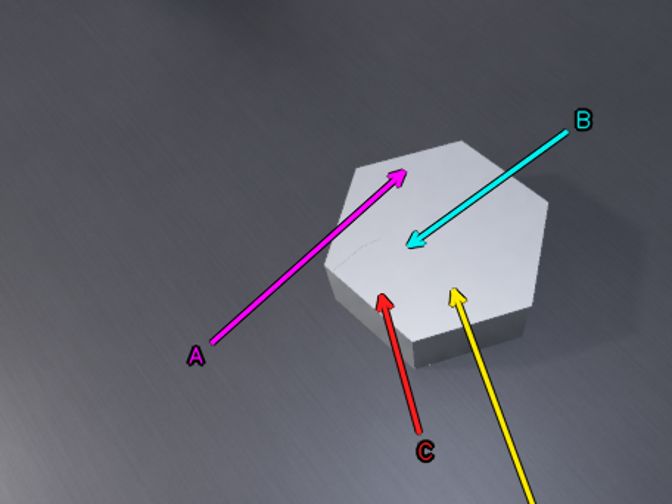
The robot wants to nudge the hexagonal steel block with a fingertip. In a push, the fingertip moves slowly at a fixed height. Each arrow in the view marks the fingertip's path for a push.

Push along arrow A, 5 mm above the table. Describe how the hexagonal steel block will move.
It slides, and turns clockwise by about 25° (seen from above).
